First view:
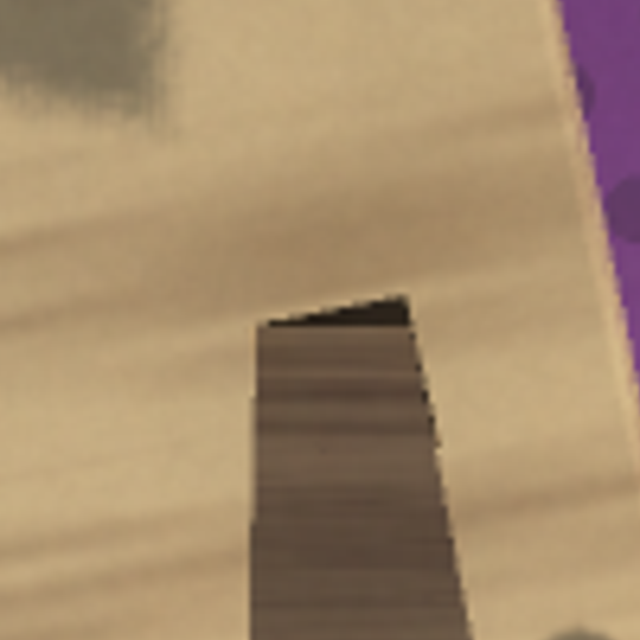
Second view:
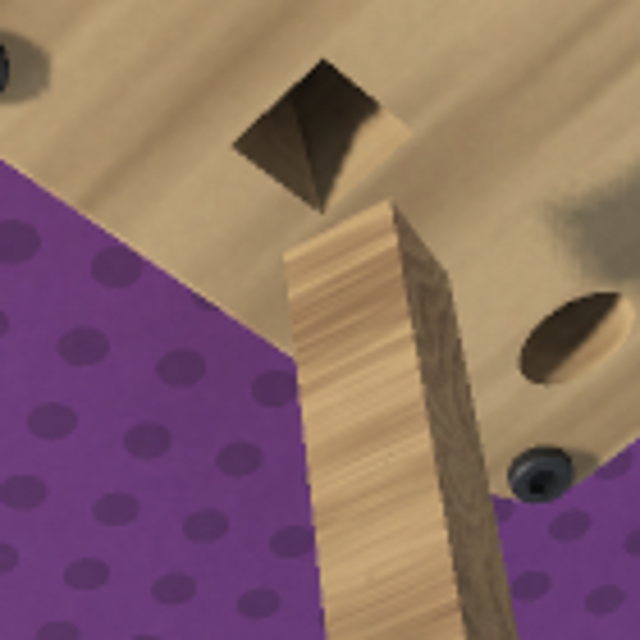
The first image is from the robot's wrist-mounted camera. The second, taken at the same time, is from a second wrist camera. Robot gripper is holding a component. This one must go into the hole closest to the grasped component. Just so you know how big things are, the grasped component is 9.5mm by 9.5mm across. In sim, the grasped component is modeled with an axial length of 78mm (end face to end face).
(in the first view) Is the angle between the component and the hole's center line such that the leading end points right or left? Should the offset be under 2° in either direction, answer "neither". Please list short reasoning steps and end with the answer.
Leading end at (333, 397)
30 mm back along its center line: (345, 563)
If it were straight, that would be at (289, 582)
The difference has a component of 50.4 px right
At about 19.7 px/mm, that's 50.4 / 19.7 = 2.6 mm
Its tail end leans asin(2.6 / 30) = 5° that way, so its leading end points left
Final answer: Left
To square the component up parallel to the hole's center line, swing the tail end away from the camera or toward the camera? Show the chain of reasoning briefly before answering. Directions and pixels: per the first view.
Leading end at (333, 397)
30 mm back along its center line: (345, 563)
If it were straight, that would be at (289, 582)
The difference has a component of 30.5 px toward the camera
At about 18.32 px/mm, that's 30.5 / 18.32 = 1.7 mm
Its tail end leans asin(1.7 / 30) = 3° that way, so its leading end points away from the camera
Final answer: Away
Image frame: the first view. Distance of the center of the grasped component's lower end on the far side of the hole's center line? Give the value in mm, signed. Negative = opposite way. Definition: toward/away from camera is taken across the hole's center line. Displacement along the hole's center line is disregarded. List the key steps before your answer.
The first view: leading end at (333, 397), hole at (343, 387)
The second view: leading end at (366, 257), hole at (322, 139)
Let g be the gap along the axis, d the offset away from the first view's camera, and s the offset to the right in the first view
s ≈ -0.5 mm
In the first view it looks 0.7 mm out along the axis: 0.32 g + 0.95 d = 0.7
In the second view it looks 9.7 mm out along the axis: 0.57 g - 0.82 d + 0.1 s = 9.7
Solving: g = 12.2 mm, d = -3.4 mm
Final answer: -3.4
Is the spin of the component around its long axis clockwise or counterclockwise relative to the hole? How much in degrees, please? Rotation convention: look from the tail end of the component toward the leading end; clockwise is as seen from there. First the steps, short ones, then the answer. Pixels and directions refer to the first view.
Across its leading end, its midline runs from (267, 397) to (399, 397)
Matched to the hole, that would run from (268, 411) to (397, 382)
So it's rolled about 13° clockwise
Final answer: Clockwise, 13°
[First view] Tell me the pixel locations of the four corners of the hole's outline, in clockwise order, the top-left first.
(245, 326), (405, 294), (440, 447), (282, 477)
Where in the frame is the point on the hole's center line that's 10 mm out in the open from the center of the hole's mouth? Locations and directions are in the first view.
(332, 437)
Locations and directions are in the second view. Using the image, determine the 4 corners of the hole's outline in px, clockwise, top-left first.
(229, 145), (323, 57), (414, 132), (322, 215)
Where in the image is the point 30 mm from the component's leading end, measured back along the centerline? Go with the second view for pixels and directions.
(411, 552)
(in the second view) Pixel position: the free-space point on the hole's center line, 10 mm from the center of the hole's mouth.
(342, 210)
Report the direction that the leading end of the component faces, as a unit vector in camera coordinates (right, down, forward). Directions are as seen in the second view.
[-0.13, -0.74, 0.66]
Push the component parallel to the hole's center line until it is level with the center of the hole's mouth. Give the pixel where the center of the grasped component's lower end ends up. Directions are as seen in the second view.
(341, 168)
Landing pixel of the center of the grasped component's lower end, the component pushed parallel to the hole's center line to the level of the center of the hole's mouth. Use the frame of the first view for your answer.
(347, 338)
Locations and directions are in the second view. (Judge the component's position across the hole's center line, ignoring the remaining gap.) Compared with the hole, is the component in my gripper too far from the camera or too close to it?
It's too far from the camera.
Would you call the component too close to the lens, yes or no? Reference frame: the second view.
No
